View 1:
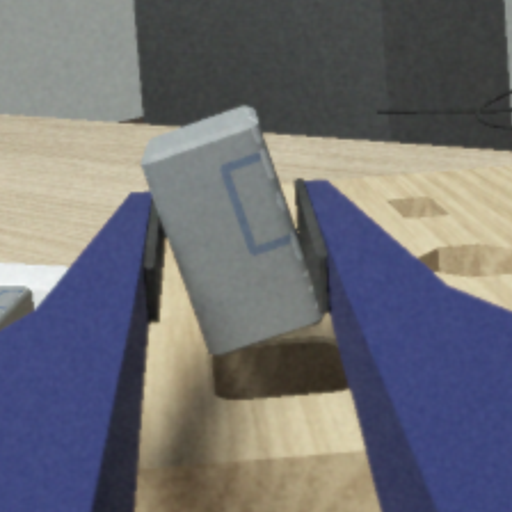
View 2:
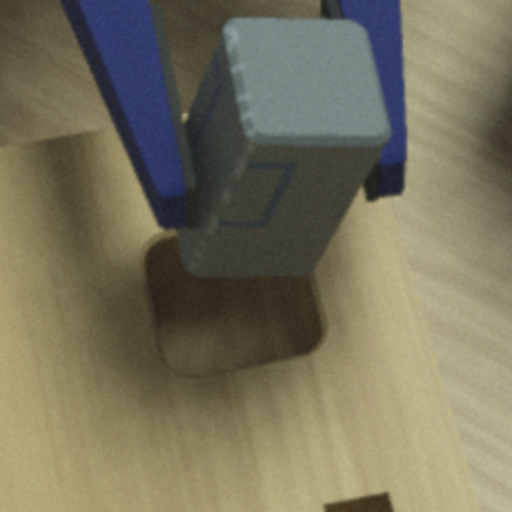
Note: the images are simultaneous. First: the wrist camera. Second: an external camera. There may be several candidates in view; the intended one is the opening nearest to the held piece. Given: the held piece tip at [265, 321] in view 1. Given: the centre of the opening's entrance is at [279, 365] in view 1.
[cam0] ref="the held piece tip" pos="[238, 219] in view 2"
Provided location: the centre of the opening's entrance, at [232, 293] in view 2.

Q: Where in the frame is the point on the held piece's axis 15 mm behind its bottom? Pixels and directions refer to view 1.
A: [230, 222]

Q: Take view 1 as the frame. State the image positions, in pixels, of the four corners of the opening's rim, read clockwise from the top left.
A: [209, 346], [334, 335], [359, 388], [216, 400]

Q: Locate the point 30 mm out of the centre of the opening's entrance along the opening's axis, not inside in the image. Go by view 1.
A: [263, 164]

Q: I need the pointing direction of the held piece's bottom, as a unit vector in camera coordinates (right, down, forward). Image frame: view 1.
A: [0.34, 0.94, 0.04]

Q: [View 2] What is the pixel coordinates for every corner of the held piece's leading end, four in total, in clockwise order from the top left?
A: [167, 166], [287, 166], [310, 273], [188, 275]

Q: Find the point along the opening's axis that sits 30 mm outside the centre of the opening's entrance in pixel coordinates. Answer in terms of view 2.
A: [233, 160]

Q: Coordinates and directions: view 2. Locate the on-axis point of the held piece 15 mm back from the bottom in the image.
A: [273, 149]

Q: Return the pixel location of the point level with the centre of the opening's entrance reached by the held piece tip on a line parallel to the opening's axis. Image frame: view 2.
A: [238, 256]

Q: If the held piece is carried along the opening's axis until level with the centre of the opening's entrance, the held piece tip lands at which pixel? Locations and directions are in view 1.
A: [270, 381]

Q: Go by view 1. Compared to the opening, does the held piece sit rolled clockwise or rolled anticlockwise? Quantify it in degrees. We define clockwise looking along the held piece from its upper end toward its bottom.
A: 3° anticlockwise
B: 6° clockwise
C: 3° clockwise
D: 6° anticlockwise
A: C

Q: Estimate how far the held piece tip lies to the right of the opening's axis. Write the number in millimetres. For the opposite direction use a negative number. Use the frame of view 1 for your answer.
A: -1.4

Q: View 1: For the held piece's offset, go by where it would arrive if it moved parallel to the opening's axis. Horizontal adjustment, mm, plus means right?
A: 1.4 mm

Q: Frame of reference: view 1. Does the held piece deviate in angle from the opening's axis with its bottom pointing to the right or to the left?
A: Right

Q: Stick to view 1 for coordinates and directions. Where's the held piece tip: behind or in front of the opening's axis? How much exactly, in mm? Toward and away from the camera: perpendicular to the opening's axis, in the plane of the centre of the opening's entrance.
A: 5.2 mm in front

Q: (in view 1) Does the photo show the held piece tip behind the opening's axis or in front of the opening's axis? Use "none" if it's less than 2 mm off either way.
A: In front
